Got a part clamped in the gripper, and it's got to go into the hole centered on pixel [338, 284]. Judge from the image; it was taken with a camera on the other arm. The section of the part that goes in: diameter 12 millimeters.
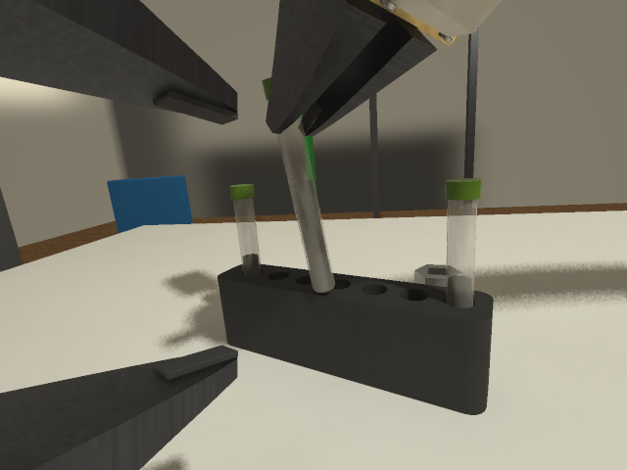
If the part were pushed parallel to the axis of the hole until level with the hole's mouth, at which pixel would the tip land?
(324, 294)
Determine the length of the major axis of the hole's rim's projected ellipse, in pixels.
25 px
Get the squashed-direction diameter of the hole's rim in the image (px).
10 px
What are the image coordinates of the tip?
(324, 287)
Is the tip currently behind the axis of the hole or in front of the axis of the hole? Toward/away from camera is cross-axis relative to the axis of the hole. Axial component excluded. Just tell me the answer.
In front
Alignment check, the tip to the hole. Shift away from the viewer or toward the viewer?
Away
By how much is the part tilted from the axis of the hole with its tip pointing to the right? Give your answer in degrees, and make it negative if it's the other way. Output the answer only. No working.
7
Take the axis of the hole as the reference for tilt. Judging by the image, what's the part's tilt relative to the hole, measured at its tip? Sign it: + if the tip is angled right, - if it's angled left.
7°
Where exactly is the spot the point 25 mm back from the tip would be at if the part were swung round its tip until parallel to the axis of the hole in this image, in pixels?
(320, 241)
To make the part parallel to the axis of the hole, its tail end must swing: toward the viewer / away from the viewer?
Away
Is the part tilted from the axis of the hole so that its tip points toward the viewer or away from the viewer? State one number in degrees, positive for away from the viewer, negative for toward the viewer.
8
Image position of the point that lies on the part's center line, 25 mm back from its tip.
(314, 244)
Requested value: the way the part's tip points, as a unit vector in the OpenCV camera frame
[0.20, 0.91, 0.36]
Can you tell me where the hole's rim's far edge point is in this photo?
(338, 279)
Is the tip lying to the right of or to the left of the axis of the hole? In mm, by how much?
Left, 8.1 mm
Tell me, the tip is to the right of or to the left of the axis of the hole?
Left
